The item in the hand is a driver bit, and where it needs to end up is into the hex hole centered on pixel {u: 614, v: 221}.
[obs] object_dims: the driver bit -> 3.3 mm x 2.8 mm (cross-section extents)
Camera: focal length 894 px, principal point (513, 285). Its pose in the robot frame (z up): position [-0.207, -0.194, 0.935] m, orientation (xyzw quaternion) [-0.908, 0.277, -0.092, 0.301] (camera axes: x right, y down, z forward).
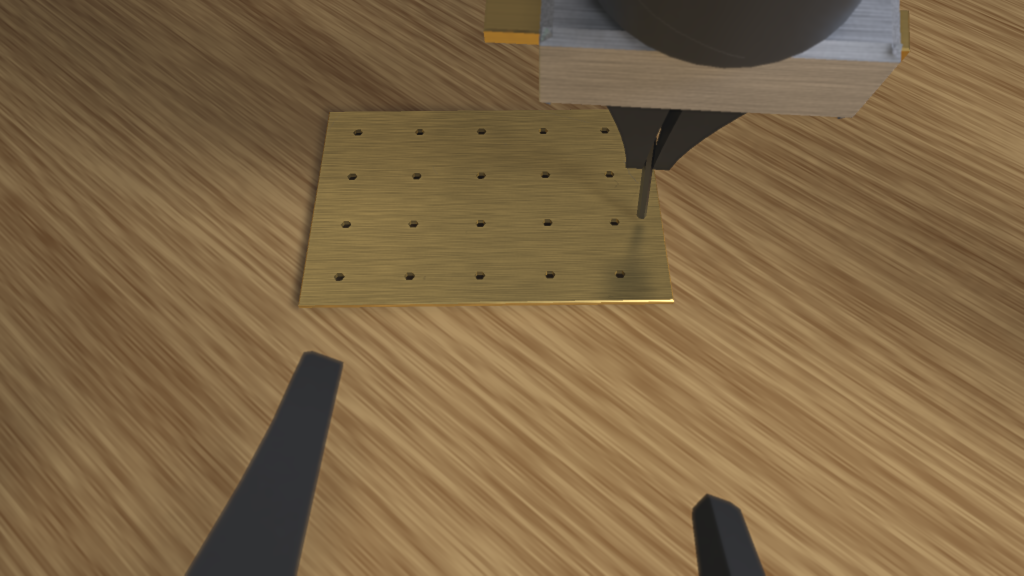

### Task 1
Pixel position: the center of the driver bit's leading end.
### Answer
(641, 215)

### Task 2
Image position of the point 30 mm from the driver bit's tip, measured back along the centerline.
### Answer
(649, 152)

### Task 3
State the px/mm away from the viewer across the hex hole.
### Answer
2.2

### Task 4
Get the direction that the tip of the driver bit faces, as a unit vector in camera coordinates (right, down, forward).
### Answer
[0.03, 0.59, 0.80]

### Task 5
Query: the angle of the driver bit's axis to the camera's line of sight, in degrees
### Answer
41°

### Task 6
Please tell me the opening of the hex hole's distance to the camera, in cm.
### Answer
30.4 cm

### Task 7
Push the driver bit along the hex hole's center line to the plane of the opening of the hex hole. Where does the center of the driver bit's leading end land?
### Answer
(640, 221)

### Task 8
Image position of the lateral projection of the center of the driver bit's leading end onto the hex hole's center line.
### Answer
(615, 216)

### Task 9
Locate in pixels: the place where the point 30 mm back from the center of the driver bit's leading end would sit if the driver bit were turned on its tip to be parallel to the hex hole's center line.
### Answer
(652, 151)

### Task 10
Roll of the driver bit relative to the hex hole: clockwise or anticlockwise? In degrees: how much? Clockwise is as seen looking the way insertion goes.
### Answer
Hard to tell from this view: probably between 22° clockwise and 11° anticlockwise. I'd look again from closer, or from another side.

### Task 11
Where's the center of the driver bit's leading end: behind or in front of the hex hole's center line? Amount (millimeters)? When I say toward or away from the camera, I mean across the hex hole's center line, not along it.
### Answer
behind, 2 mm

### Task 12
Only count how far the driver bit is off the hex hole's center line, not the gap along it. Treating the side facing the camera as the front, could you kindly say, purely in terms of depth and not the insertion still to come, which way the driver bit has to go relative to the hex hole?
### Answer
Toward the front

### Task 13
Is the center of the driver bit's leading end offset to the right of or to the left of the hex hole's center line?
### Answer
right

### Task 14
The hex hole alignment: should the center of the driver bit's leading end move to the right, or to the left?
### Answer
left

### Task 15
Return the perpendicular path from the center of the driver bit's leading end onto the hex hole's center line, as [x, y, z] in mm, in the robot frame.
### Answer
[-7.4, 4.7, 0.0]

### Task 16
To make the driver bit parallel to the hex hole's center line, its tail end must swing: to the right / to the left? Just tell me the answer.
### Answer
right

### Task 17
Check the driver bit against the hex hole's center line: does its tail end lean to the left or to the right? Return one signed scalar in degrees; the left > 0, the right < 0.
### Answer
2

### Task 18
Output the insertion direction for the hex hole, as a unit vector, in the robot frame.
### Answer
[0.00, 0.00, -1.00]
